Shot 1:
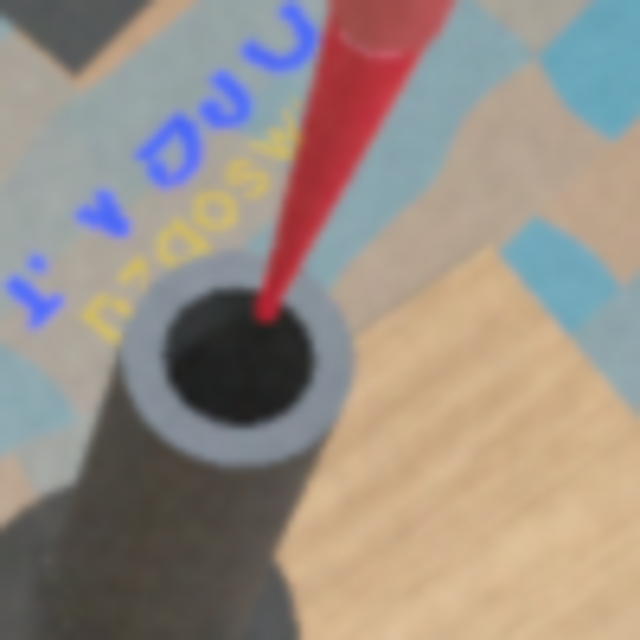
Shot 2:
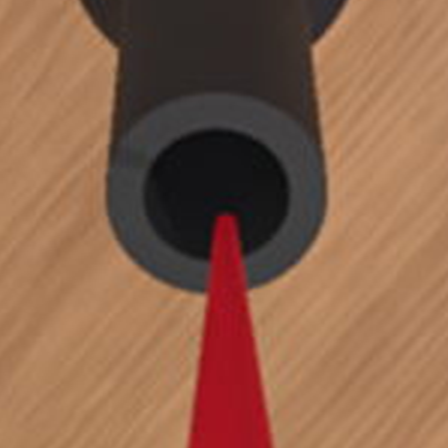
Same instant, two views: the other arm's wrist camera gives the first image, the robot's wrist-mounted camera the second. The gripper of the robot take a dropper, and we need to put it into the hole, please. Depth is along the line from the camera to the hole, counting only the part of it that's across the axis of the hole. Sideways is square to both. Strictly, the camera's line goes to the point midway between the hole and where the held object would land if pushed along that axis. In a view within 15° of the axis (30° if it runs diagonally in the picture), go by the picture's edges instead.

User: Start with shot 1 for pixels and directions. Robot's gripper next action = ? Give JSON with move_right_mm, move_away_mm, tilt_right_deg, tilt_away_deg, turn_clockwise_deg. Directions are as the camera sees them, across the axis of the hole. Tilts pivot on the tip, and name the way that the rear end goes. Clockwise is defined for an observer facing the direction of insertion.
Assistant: {"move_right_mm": -0.6, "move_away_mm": -1.0, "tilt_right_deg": 0, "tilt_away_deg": 0, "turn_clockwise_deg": 0}
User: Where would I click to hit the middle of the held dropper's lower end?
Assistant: (265, 311)
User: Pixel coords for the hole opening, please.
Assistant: (238, 356)
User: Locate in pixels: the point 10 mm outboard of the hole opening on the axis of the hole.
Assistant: (262, 297)
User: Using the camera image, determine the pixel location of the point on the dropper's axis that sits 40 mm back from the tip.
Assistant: (374, 36)
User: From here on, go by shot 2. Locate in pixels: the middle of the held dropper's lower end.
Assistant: (225, 223)
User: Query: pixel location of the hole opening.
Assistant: (216, 195)
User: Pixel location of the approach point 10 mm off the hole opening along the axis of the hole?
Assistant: (217, 256)
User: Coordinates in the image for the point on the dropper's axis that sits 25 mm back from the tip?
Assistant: (229, 403)
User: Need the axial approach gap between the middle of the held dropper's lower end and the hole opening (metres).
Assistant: 0.0064 m
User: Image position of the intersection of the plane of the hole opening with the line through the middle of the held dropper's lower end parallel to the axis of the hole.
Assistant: (224, 185)
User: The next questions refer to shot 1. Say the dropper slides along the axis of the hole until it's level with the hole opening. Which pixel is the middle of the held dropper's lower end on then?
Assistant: (250, 348)
